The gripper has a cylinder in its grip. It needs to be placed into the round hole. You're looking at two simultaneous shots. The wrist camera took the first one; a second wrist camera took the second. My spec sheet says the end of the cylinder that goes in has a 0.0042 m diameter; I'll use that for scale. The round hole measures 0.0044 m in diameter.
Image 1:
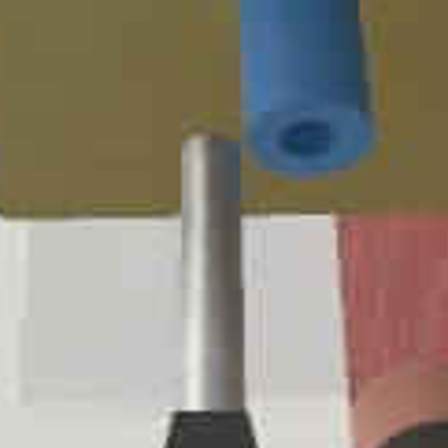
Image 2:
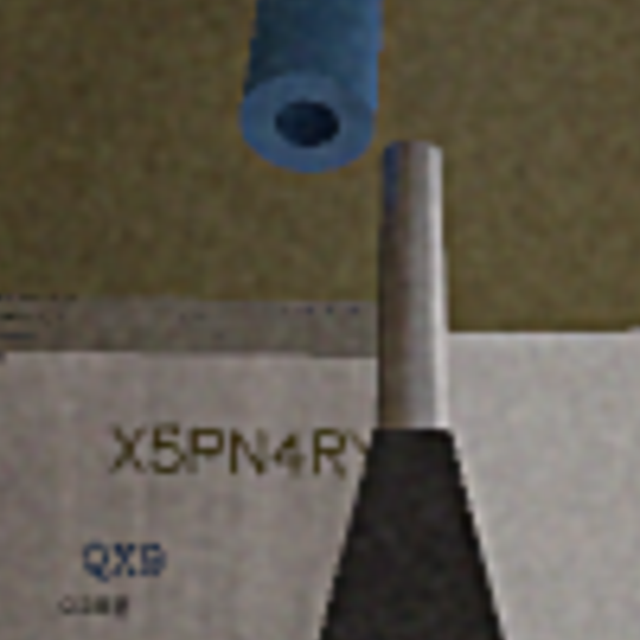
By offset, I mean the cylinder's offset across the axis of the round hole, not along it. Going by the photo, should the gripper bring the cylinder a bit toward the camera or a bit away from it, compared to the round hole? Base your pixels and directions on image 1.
A bit away from the camera, 2 mm.

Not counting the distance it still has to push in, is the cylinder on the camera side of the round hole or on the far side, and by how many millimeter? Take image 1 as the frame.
On the camera side, 2 mm.

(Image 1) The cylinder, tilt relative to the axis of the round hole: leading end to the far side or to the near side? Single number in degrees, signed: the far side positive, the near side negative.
5
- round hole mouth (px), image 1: (310, 139)
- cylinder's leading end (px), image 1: (211, 153)
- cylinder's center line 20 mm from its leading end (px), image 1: (211, 399)
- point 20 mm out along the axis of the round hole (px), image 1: (330, 389)
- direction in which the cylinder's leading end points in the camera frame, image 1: [0.00, -0.71, 0.70]
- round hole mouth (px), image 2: (307, 124)
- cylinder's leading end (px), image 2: (411, 159)
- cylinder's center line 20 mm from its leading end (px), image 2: (410, 415)
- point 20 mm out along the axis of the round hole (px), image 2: (282, 357)
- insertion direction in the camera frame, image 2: [0.02, -0.65, 0.76]
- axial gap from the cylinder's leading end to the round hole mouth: 2 mm
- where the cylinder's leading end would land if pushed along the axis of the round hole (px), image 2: (411, 138)
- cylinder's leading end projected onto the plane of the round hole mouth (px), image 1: (211, 130)
